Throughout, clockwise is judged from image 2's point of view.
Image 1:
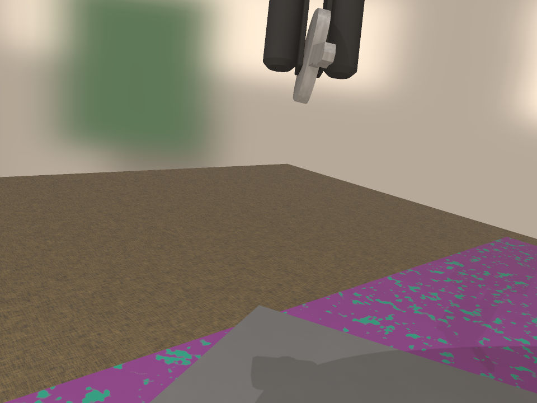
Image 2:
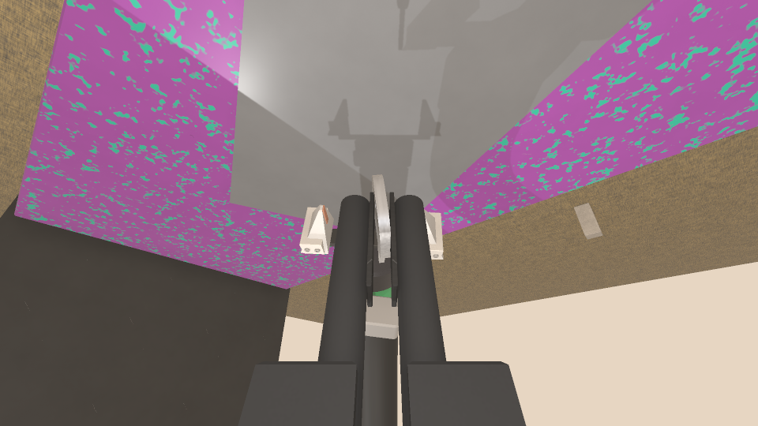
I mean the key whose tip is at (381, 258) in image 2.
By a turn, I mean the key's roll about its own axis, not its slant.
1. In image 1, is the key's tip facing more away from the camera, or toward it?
toward
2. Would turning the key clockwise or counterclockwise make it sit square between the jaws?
clockwise
